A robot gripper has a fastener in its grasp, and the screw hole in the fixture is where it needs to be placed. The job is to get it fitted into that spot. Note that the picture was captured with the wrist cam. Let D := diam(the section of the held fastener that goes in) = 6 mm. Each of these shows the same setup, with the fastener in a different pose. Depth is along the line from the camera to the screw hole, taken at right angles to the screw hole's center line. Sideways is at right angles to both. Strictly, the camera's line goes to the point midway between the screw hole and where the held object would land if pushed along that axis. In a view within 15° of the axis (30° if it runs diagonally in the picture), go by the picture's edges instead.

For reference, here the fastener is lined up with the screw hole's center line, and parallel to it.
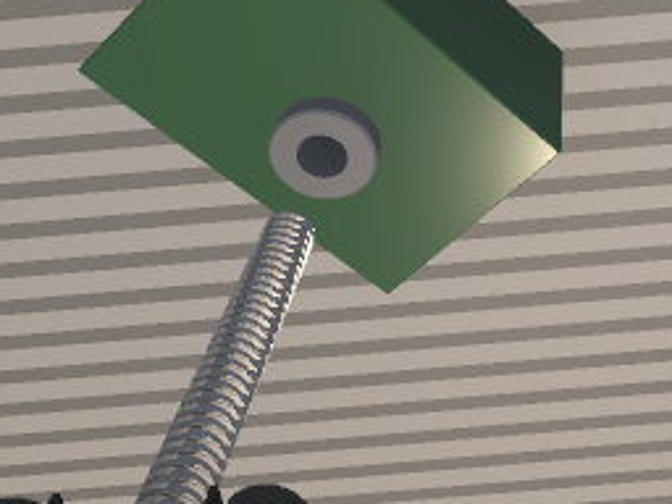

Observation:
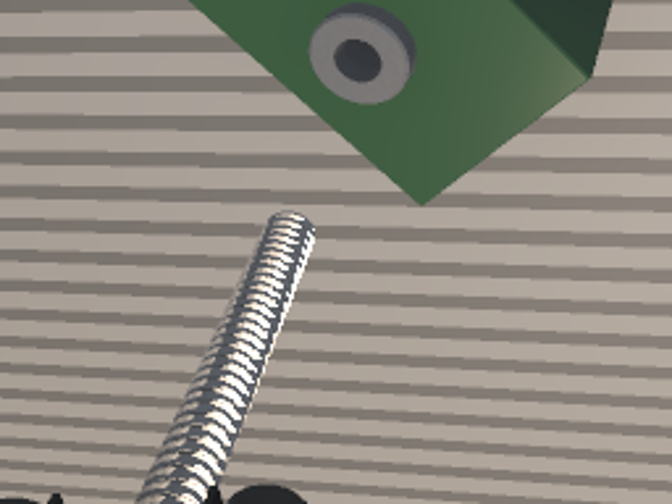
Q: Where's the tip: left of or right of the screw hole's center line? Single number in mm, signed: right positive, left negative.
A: 5.3
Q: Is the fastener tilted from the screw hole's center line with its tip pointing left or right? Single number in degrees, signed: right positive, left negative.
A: -7
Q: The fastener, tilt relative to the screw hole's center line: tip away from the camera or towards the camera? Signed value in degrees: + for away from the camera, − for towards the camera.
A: 6
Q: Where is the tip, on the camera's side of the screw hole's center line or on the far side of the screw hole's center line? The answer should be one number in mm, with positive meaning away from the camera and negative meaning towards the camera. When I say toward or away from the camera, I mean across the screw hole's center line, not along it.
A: 7.6
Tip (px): [290, 230]
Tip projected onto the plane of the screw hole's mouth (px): [364, 118]
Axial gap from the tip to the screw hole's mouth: 23.8 mm

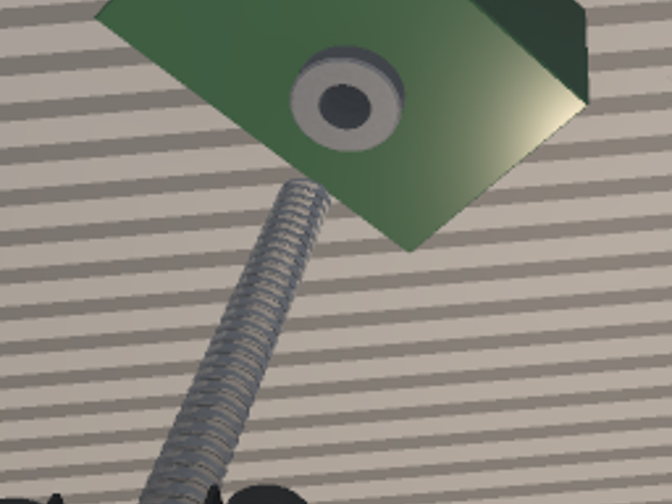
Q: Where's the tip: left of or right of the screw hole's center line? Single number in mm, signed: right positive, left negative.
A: -0.1
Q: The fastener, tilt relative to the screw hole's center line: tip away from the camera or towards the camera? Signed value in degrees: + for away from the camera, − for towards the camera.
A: -8
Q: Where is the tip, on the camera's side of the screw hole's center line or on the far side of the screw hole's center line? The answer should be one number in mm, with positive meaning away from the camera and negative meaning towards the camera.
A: 2.8
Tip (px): [306, 195]
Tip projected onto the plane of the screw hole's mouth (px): [336, 123]
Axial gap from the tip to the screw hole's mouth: 15.2 mm

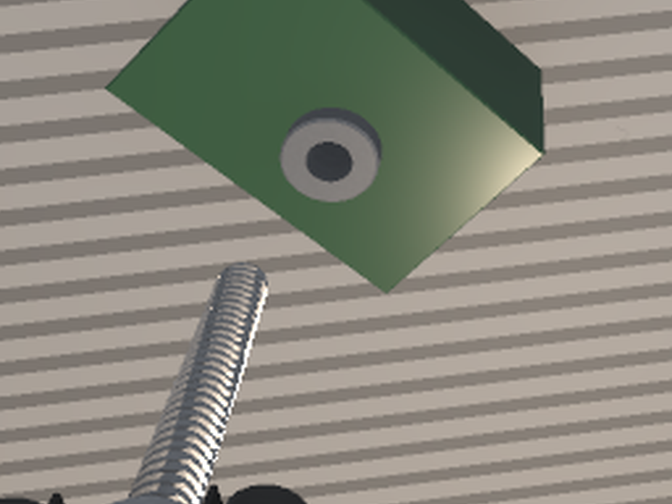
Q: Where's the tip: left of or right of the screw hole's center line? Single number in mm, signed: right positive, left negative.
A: -4.4
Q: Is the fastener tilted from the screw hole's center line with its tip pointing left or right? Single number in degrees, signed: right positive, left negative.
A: -2
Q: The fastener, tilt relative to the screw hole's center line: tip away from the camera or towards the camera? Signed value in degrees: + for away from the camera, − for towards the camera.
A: 9
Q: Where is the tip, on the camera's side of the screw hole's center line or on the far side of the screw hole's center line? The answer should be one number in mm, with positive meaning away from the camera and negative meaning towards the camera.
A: 2.4
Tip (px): [242, 283]
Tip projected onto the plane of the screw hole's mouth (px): [294, 165]
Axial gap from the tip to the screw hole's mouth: 26.4 mm
